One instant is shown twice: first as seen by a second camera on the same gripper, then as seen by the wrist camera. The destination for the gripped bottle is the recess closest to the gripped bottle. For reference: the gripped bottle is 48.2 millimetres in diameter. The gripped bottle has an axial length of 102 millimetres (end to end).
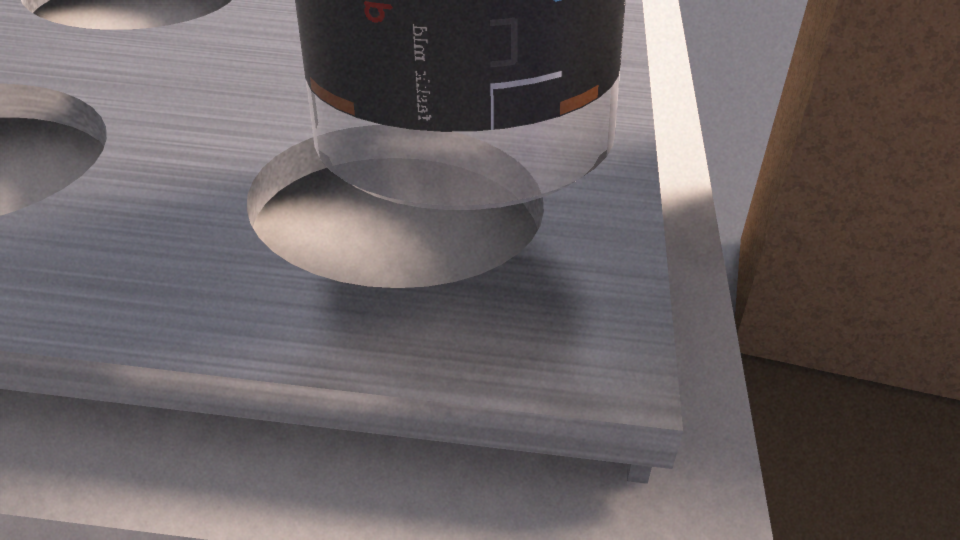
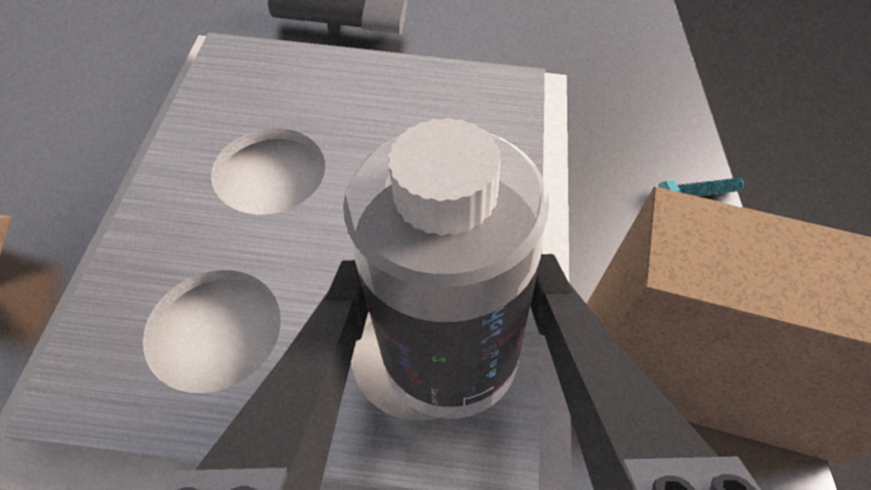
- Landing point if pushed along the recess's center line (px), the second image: x=448, y=369
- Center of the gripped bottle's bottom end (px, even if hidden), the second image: x=450, y=354
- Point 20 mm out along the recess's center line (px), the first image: x=398, y=94
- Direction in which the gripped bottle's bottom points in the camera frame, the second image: [0.04, 0.57, 0.82]
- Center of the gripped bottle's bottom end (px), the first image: x=464, y=139
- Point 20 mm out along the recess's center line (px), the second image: x=419, y=331

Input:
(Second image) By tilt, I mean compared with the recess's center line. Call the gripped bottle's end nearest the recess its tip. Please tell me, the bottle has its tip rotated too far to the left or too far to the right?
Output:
Too far to the right.

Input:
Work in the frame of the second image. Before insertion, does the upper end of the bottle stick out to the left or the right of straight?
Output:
left
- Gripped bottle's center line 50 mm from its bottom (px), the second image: x=448, y=281
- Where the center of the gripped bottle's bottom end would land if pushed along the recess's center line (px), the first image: x=460, y=219
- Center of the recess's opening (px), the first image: x=397, y=196
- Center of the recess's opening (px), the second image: x=418, y=353

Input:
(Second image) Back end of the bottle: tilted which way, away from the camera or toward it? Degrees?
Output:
Away from the camera, 2.0°

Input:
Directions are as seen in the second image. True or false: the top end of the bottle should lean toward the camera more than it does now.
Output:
True
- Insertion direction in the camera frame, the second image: [-0.04, 0.54, 0.84]

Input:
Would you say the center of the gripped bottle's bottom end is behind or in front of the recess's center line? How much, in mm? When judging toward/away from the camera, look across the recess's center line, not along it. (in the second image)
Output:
In front, 6 mm

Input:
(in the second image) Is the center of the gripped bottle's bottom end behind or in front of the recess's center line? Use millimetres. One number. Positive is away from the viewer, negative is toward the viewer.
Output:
-6
